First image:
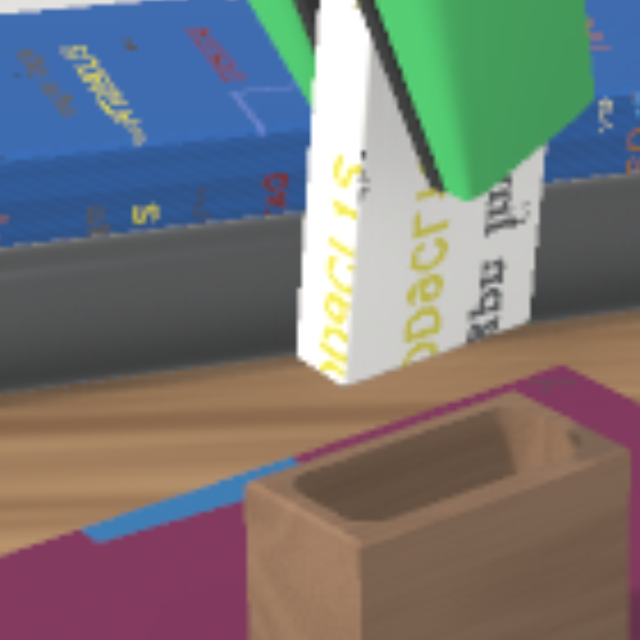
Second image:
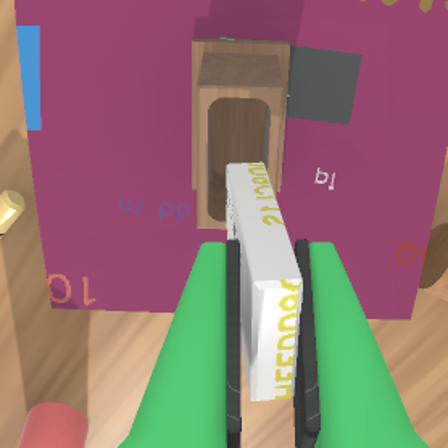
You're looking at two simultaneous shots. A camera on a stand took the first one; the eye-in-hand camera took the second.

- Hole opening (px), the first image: (440, 463)
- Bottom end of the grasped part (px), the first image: (413, 343)
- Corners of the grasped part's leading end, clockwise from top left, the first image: (303, 361), (480, 300), (520, 325), (343, 388)
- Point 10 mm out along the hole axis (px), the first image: (439, 338)
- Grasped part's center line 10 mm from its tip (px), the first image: (423, 220)
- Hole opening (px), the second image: (237, 162)
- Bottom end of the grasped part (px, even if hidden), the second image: (244, 215)
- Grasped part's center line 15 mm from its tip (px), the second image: (258, 273)
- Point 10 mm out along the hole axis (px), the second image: (237, 192)
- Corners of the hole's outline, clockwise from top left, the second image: (208, 96), (271, 99), (264, 223), (206, 221)
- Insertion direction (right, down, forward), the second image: [0.02, -0.58, 0.81]
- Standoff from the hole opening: 11.0 mm
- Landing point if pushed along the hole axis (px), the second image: (244, 181)
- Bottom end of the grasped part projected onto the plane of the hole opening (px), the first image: (414, 481)
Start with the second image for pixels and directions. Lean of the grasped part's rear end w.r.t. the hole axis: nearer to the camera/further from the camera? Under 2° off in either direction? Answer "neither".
neither
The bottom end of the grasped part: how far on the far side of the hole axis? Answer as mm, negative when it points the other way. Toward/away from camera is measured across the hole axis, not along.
+3.4
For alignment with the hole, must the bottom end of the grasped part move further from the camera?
No
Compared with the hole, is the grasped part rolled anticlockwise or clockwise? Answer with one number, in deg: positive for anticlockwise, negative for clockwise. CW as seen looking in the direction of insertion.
+2
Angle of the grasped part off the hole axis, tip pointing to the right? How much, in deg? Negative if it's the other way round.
-7
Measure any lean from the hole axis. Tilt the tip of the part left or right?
Right
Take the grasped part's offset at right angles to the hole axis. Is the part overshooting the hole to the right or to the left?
right
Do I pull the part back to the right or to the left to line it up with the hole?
left
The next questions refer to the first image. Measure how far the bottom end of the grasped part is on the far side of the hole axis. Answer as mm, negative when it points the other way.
-3.0
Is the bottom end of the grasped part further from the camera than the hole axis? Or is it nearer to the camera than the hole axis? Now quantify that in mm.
3.0 mm nearer
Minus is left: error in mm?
-1.8 mm
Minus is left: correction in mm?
1.8 mm
